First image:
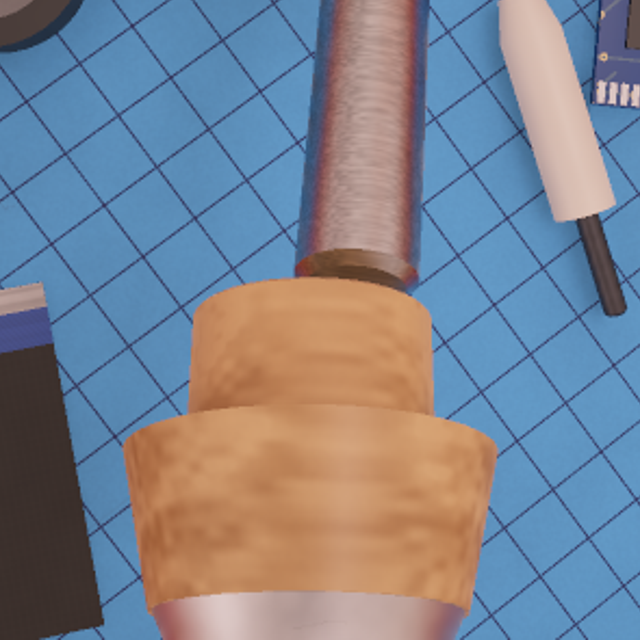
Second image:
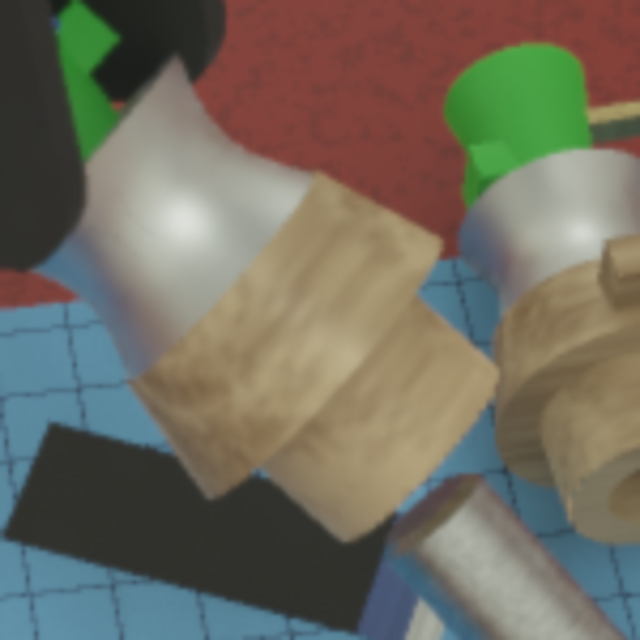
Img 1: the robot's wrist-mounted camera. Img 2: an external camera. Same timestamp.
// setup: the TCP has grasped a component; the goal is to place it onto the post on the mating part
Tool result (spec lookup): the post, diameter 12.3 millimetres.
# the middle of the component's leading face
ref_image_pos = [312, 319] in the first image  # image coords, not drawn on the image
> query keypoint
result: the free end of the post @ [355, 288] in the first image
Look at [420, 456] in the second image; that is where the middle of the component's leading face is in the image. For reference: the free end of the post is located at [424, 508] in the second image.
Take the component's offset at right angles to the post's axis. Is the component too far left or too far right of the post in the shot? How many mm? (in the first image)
Left, 3.9 mm
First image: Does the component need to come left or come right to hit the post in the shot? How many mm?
Right, 3.9 mm
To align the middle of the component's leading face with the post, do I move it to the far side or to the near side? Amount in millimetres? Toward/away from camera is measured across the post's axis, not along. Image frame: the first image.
0.2 mm to the far side
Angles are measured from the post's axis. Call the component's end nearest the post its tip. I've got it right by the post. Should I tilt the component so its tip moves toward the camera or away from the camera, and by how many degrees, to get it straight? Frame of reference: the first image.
Tip away from the camera, 5°
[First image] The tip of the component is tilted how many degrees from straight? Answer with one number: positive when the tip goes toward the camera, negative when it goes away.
+5°
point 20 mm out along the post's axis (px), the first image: [341, 494]
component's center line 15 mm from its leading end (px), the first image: [310, 479]
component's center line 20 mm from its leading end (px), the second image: [268, 320]
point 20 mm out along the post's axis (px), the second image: [287, 356]
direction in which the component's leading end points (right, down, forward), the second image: [0.75, 0.65, 0.09]
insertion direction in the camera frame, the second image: [0.68, 0.73, 0.12]
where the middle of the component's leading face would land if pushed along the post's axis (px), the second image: [445, 483]
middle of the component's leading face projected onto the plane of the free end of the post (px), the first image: [315, 284]
